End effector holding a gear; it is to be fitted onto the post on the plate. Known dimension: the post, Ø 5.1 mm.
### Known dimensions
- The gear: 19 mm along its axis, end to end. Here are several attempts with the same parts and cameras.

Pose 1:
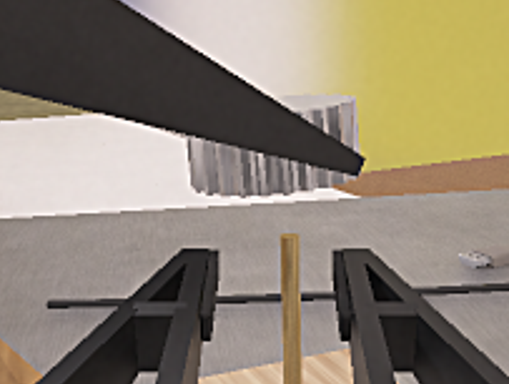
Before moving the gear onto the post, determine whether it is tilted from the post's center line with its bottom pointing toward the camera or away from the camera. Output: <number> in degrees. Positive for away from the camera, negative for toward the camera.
0
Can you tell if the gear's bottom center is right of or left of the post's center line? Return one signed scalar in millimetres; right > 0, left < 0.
-3.1
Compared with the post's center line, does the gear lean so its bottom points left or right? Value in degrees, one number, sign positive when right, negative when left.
4

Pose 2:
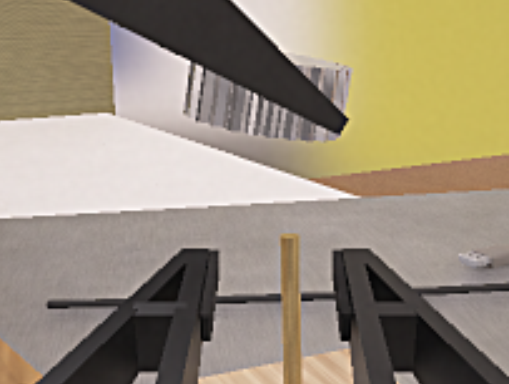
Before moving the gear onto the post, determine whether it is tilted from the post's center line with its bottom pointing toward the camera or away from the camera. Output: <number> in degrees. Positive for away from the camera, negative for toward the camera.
1
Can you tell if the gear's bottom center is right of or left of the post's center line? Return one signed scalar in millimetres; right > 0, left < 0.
-6.6
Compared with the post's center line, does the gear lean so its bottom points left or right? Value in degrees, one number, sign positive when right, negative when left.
-11
